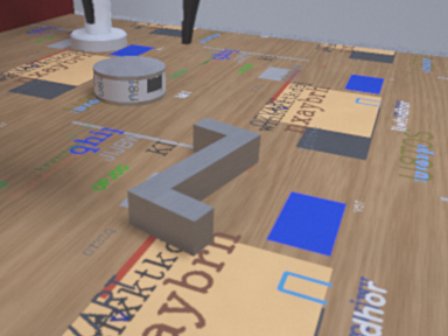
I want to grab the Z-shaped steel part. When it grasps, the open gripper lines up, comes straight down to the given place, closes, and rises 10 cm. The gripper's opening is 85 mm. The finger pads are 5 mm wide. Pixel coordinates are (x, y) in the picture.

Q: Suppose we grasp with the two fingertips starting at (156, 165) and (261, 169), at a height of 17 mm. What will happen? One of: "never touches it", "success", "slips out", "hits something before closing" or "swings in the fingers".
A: swings in the fingers
